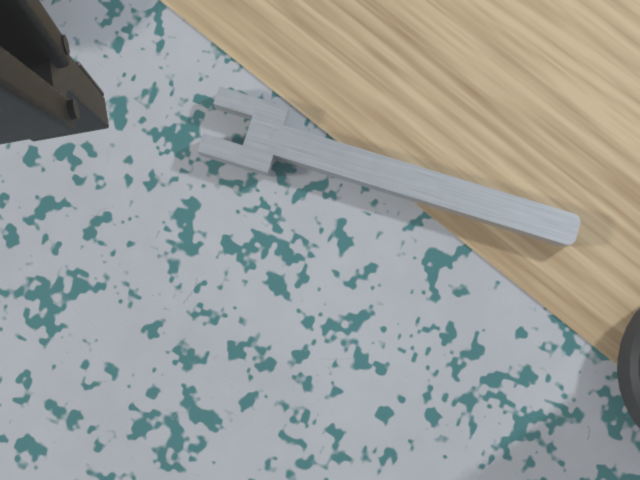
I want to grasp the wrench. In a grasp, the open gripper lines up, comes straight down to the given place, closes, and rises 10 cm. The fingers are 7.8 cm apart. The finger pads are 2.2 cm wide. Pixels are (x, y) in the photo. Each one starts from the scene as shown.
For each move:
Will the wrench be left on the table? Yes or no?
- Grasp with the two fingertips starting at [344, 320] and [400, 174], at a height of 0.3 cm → Yes
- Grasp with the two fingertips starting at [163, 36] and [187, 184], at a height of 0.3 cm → Yes
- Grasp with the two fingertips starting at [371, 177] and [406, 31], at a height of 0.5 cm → Yes
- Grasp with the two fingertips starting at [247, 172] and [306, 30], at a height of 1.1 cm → Yes
